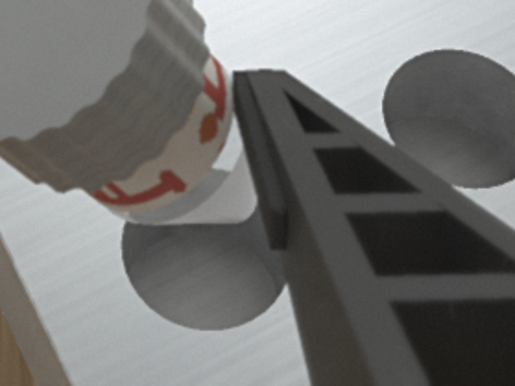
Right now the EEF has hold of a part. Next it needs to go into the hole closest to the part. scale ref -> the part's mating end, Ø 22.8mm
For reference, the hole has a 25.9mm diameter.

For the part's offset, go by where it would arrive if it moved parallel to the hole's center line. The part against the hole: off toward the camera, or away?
toward the camera

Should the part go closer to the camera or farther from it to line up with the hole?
Farther

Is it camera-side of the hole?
Yes.

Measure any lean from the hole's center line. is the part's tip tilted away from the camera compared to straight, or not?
yes

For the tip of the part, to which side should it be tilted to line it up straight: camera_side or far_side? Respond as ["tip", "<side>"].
["tip", "camera_side"]

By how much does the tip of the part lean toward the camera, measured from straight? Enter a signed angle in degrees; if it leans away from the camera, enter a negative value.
-6.0°

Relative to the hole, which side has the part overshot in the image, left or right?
Right

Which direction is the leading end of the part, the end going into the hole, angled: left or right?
right
